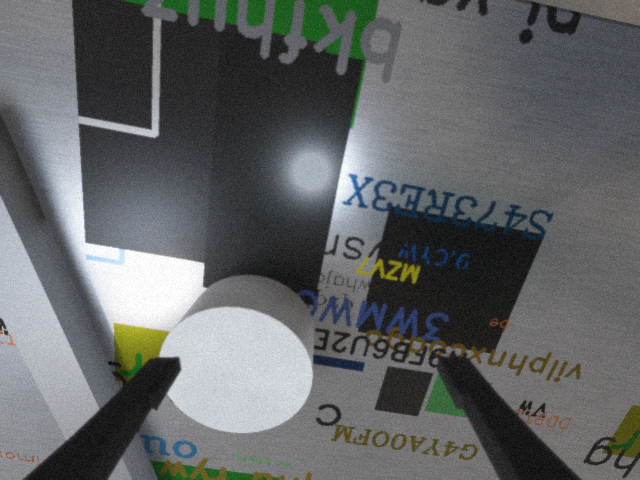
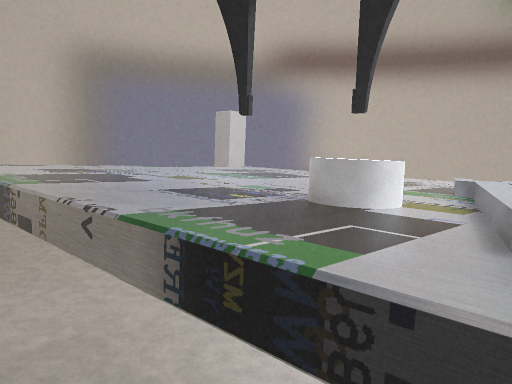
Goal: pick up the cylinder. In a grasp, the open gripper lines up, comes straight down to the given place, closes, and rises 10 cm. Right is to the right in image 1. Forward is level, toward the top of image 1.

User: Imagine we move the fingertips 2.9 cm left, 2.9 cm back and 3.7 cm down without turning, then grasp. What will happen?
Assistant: It's held firmly, and lifts cleanly.

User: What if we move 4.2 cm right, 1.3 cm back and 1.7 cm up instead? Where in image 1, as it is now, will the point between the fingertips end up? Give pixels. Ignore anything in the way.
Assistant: (478, 458)

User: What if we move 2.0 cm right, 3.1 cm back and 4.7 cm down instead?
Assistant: (356, 347)

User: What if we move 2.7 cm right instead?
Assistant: (402, 362)

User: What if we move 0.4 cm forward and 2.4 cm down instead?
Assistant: (311, 307)
